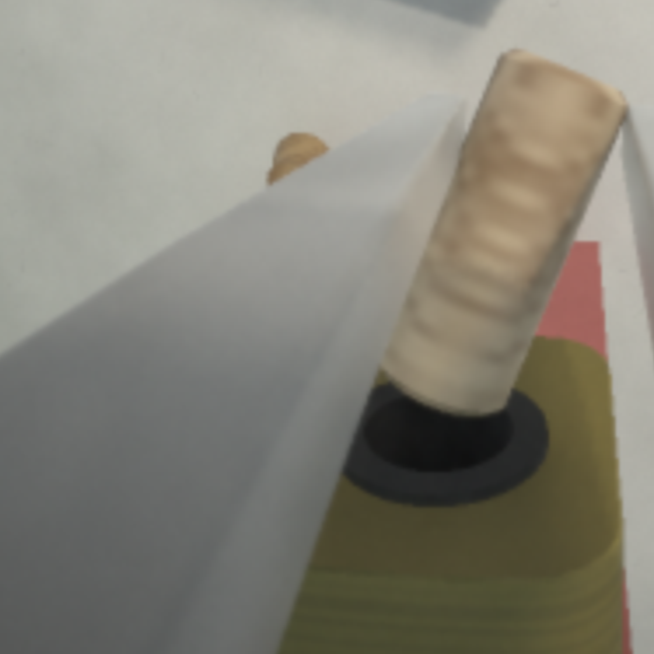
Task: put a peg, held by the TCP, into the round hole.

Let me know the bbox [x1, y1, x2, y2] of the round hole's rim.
[364, 390, 513, 472]

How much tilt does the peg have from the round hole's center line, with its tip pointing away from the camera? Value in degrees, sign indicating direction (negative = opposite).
-10

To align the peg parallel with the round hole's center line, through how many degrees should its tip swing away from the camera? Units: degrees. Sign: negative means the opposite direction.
10

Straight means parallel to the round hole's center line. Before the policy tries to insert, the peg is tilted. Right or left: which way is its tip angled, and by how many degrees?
Left, 25 degrees

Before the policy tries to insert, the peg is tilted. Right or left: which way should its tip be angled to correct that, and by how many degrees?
Right, 25 degrees

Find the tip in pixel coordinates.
(437,388)

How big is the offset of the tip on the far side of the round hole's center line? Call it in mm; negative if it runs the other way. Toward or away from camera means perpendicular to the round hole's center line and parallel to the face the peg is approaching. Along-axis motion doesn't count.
1.2

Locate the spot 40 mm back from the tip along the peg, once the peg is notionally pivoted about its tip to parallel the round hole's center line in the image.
(419,102)

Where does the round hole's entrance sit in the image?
(438,428)

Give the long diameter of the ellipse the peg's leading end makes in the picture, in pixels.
113 px

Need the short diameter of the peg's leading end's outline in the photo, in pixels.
36 px

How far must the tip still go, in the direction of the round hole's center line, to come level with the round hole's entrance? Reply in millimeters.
6.0 mm

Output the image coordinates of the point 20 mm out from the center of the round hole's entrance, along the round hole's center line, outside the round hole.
(427,300)

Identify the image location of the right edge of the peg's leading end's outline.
(489,406)

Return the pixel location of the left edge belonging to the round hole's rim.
(363,431)

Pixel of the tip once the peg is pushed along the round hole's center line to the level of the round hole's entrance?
(440,424)
